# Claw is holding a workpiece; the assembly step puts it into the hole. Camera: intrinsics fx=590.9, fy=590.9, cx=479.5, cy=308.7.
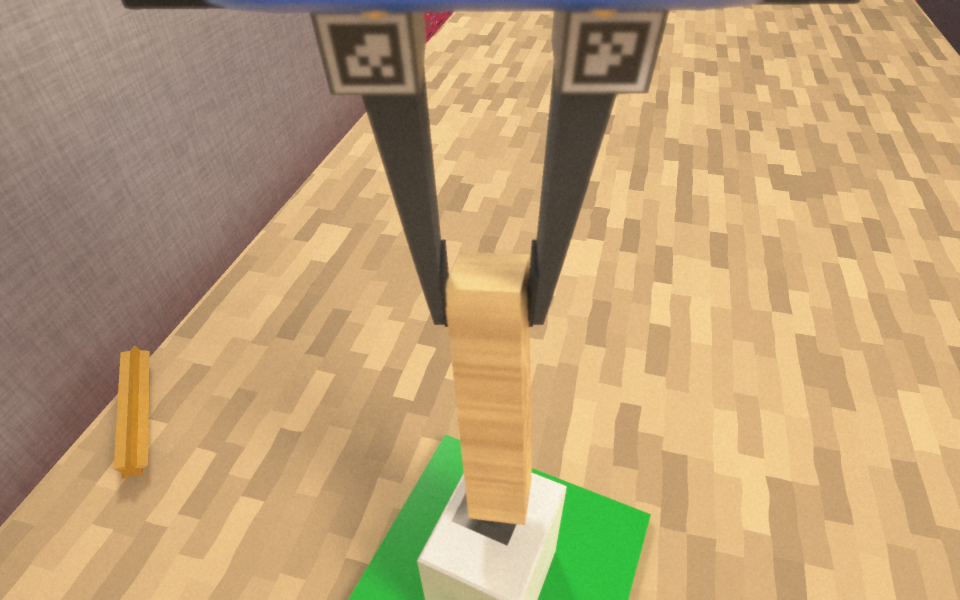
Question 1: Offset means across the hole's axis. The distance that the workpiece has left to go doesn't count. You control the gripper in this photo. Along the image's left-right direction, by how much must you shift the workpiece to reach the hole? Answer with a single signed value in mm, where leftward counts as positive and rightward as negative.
+4 mm
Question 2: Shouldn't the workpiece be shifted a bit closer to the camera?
No
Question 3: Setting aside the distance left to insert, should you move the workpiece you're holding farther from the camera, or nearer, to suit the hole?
Farther
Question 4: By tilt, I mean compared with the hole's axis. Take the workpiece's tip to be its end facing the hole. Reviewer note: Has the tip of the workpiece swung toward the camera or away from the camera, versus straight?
The tip has swung 10° toward the camera.
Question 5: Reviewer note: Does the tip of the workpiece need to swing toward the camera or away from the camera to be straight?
The tip needs to swing 10° away from the camera.
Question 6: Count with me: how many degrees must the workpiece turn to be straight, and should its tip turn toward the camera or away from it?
10 degrees, away from the camera.
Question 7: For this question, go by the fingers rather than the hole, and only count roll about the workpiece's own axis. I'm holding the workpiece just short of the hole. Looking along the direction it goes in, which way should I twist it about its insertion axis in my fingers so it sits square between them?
Counterclockwise
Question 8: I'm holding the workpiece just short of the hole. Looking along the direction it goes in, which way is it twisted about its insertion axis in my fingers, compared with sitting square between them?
Clockwise
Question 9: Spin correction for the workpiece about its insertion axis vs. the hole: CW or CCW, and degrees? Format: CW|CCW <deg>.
CW 14
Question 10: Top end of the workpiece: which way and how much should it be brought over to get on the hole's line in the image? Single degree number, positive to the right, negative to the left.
3°
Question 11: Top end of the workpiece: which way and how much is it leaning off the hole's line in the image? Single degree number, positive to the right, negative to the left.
-3°
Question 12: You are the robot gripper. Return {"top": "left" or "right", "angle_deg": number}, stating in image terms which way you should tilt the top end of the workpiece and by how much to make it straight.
{"top": "right", "angle_deg": 3}
